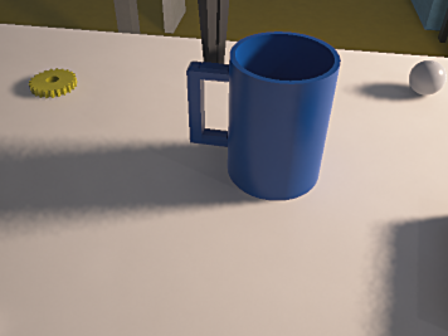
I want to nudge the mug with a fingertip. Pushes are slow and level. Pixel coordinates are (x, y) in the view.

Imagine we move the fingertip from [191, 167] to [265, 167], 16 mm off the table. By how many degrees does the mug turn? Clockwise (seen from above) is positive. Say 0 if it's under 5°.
-30
